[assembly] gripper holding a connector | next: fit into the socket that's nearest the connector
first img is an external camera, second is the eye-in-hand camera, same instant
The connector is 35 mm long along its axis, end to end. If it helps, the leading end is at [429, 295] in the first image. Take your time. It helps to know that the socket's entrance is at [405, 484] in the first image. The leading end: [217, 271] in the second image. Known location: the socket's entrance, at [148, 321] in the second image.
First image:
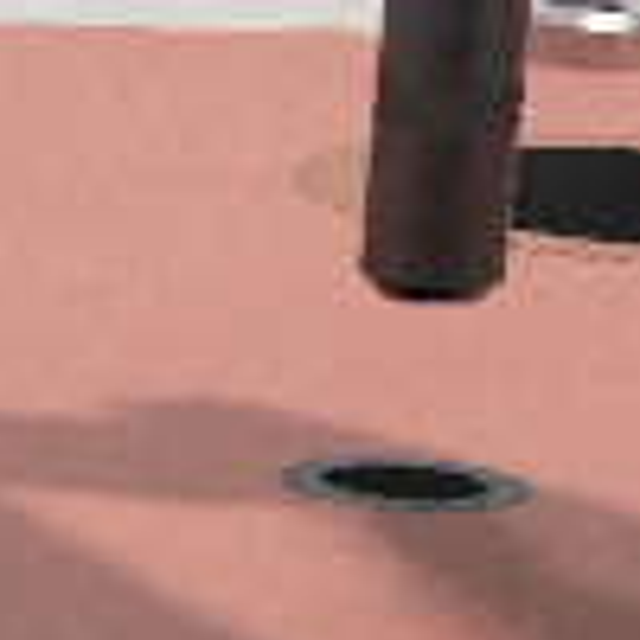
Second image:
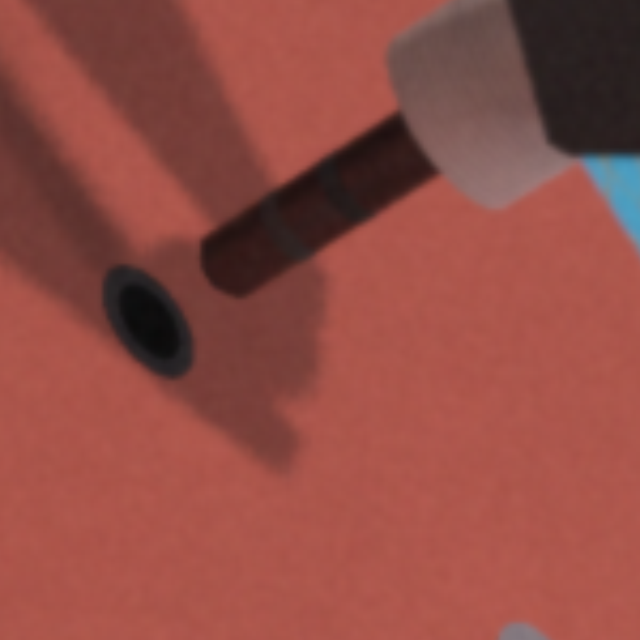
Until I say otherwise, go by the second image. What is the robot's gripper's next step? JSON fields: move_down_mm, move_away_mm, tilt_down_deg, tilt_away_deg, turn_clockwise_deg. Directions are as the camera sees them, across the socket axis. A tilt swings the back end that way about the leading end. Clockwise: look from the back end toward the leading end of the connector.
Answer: {"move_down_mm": 0.2, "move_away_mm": 0.1, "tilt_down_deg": 0, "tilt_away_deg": 0, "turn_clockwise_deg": 0}

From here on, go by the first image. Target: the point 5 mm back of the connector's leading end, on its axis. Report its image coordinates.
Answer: [449, 85]

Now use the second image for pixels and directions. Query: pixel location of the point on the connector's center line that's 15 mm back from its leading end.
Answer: [469, 110]

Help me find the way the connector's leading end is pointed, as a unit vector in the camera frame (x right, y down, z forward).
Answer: [-0.81, 0.46, 0.35]

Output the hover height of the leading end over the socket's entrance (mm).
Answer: 4.6 mm

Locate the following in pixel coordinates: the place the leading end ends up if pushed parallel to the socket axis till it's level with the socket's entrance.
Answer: [145, 318]

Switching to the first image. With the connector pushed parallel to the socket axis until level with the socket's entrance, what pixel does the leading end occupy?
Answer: [411, 486]

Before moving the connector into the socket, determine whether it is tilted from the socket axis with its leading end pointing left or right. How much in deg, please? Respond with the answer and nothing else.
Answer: left, 0.1 degrees

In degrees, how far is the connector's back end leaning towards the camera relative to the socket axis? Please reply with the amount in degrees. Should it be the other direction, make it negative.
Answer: 0.0
